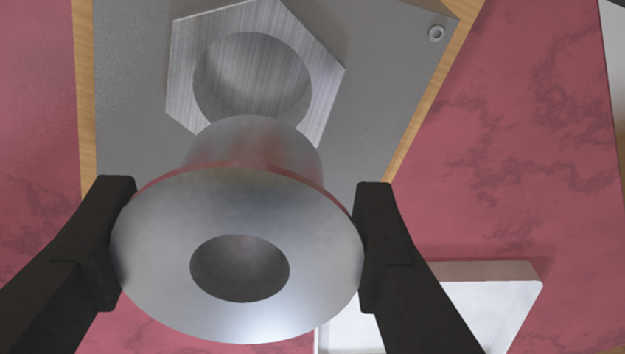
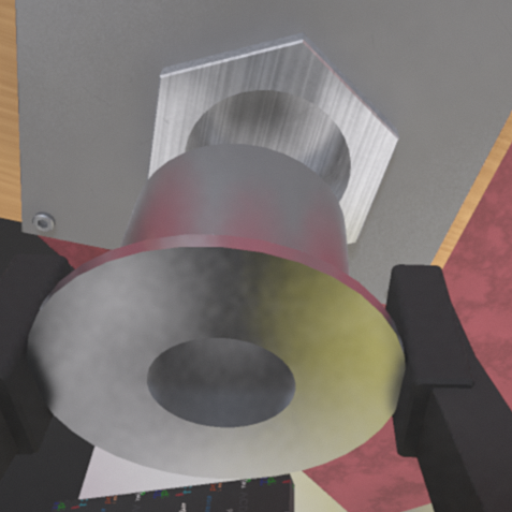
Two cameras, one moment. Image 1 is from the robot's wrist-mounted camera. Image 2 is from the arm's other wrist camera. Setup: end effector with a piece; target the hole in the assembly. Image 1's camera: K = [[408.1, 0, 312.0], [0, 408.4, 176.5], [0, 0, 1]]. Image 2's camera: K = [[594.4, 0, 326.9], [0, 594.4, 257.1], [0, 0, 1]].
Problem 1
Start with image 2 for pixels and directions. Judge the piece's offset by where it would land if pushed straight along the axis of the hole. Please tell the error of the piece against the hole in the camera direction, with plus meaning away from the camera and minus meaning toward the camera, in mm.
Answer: -7.2 mm
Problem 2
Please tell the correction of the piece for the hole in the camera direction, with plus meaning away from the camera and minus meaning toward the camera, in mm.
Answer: +7.2 mm
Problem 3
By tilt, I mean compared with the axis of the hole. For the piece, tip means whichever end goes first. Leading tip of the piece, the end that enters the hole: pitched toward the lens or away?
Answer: Toward the lens
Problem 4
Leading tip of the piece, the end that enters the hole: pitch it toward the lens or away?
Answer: Away
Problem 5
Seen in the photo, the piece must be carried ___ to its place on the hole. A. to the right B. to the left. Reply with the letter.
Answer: A
